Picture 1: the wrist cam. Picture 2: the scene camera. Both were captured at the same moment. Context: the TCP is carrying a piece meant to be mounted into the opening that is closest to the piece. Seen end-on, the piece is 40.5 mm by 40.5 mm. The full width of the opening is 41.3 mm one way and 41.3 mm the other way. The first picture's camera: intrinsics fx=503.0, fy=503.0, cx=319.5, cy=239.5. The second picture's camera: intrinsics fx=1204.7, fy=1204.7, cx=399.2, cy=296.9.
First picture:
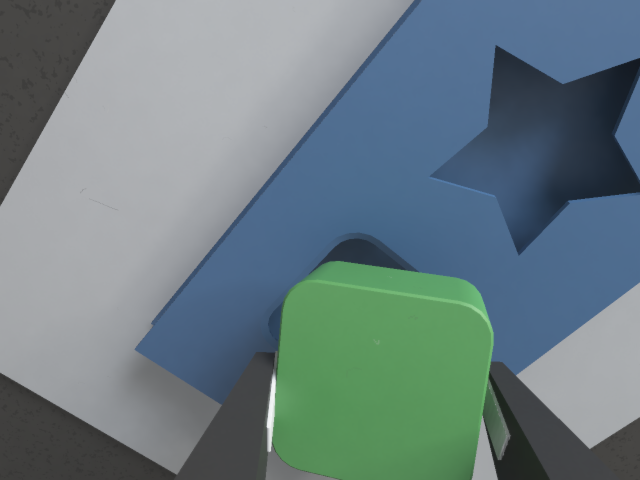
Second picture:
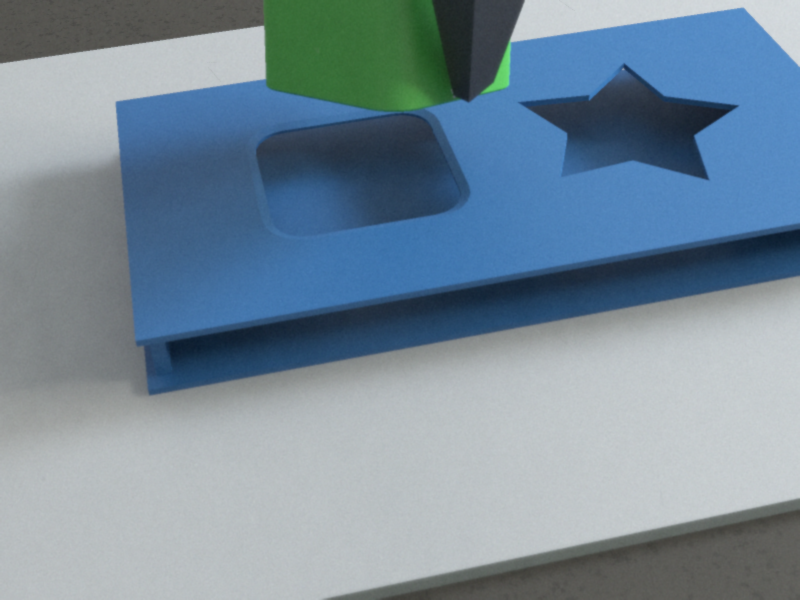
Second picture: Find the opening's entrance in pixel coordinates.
(354, 167)

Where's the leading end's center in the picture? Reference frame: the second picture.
(387, 86)

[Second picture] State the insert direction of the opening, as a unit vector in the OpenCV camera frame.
[0.04, 0.75, 0.66]

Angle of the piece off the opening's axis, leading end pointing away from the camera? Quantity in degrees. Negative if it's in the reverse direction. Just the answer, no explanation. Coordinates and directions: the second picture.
-20

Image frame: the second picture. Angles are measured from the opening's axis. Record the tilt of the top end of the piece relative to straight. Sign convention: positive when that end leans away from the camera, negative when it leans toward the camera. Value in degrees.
20°

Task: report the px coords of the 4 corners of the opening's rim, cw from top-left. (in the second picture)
(250, 132), (423, 105), (468, 206), (276, 238)

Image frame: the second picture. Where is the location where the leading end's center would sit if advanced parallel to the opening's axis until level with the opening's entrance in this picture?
(392, 163)

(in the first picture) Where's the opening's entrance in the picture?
(360, 324)

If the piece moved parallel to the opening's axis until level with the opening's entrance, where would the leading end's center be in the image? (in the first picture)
(382, 306)

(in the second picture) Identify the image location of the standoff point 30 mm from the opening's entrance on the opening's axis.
(345, 47)

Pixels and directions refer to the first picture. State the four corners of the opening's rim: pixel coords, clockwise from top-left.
(352, 228), (468, 319), (366, 404), (257, 329)

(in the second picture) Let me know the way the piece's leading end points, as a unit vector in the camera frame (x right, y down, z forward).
[-0.01, 0.93, 0.36]

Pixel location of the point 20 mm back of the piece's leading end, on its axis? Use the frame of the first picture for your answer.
(375, 387)

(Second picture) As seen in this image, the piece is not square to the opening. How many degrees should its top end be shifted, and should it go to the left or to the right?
4 degrees, to the left

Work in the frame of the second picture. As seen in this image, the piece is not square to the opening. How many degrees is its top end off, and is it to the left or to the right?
4 degrees, to the right

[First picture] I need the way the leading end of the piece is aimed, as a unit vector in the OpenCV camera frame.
[0.23, -0.13, 0.96]

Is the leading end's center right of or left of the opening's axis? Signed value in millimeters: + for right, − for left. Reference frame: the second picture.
+8

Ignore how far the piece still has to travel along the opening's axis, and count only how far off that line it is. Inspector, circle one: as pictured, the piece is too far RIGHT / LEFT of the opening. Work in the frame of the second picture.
Right

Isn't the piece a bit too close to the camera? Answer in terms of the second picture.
No

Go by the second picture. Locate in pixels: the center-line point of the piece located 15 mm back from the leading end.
(388, 14)

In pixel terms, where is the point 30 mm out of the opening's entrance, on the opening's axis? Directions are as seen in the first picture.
(361, 402)

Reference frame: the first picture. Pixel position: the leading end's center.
(386, 352)

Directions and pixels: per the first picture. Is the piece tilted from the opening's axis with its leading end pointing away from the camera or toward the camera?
away

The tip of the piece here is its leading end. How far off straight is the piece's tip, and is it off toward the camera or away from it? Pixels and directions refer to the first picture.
18°, away from the camera

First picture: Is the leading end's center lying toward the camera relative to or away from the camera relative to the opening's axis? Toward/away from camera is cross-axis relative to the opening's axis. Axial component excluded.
toward
